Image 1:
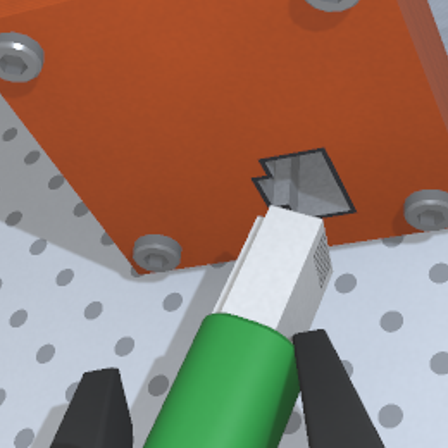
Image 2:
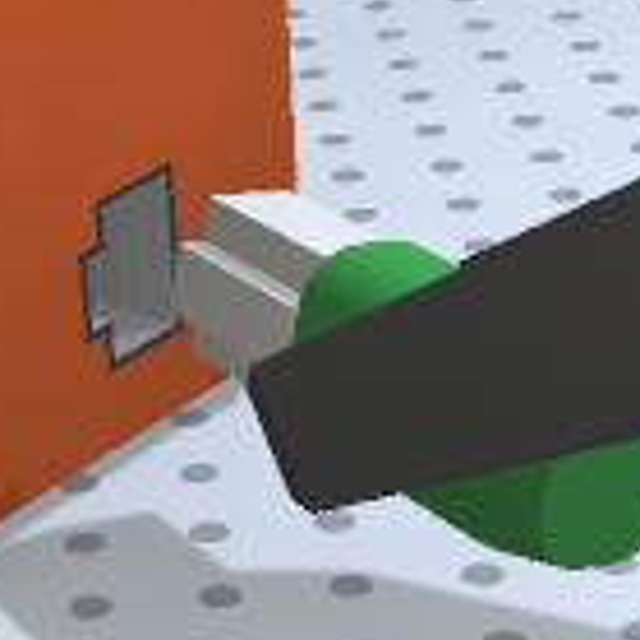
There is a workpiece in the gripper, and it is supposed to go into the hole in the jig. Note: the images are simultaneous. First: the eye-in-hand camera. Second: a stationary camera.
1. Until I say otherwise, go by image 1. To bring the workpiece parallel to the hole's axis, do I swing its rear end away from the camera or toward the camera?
Toward
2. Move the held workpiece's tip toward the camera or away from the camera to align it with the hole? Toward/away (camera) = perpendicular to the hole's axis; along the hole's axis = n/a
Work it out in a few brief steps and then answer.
Image 1: tip at [303, 237], hole at [308, 186]
Image 2: tip at [238, 270], hole at [139, 267]
Let g be the gap along the axis, d the offset away from image 1's camera, and s the offset to the right in image 1
s ≈ -0.4 mm
In image 1 it looks 6.1 mm out along the axis: 0.79 g + 0.61 d = 6.1
In image 2 it looks -1.6 mm across the axis (down is positive): 0.98 d - 0.19 s = -1.6
Solving: g = 9.0 mm, d = -1.7 mm
Final answer: Away
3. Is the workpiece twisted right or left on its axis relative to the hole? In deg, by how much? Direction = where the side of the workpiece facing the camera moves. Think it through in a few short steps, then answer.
Across its tip, its midline runs from [269, 228] to [337, 247]
Matched to the hole, that would run from [271, 232] to [335, 242]
So it's rolled about 12° right
Final answer: 12 deg right
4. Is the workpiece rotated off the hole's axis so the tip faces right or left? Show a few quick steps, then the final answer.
Tip at [303, 237]
20 mm back along its center line: [238, 386]
If it were straight, that would be at [296, 391]
The difference has a component of 59.2 px left
At about 9.18 px/mm, that's 59.2 / 9.18 = 6.4 mm
Its rear end leans asin(6.4 / 20) = 19° that way, so its tip points right
Final answer: Right
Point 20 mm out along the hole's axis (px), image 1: [303, 325]
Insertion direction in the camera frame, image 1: [0.10, -0.70, 0.71]
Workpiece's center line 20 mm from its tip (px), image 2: [403, 363]
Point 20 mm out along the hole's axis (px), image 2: [363, 327]
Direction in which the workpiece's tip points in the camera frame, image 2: [-0.42, -0.32, 0.85]
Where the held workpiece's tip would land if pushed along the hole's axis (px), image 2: [140, 244]
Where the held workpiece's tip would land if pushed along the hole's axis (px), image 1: [305, 177]
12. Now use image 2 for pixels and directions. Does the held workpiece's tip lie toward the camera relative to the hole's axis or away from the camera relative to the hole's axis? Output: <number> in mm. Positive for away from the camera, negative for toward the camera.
-0.7
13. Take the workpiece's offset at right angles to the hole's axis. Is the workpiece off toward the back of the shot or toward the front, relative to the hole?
Toward the front
